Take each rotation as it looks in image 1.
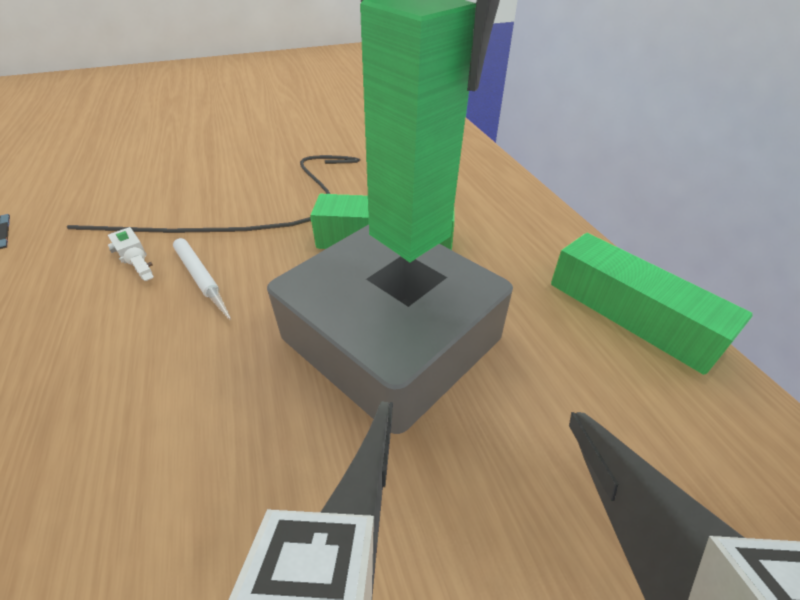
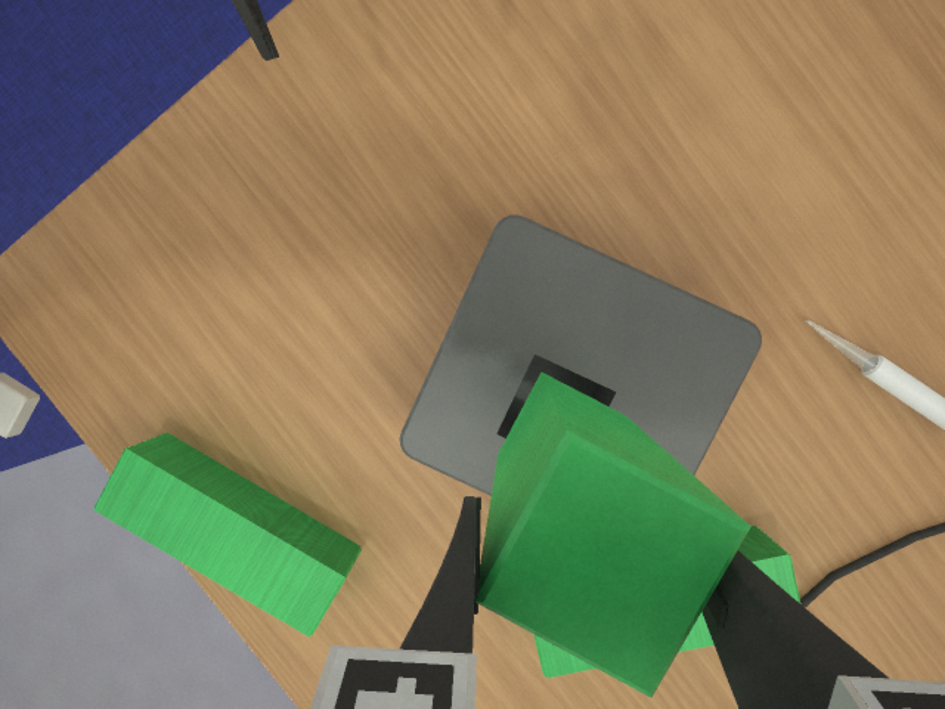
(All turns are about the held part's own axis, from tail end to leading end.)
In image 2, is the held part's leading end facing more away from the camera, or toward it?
away

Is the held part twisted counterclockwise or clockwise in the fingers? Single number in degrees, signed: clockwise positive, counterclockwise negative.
+24
